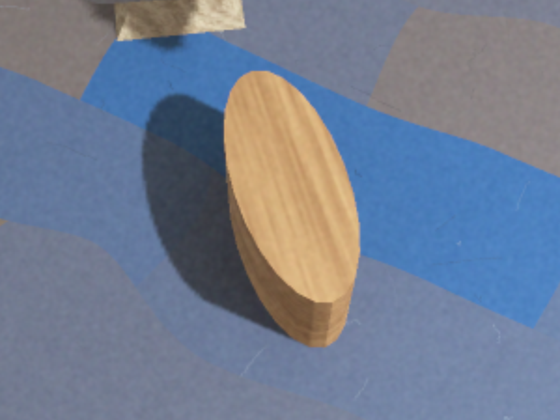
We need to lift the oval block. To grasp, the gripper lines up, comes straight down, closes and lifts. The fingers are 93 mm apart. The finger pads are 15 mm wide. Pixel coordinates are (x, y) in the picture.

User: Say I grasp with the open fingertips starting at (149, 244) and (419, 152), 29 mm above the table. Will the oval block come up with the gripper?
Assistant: Yes.
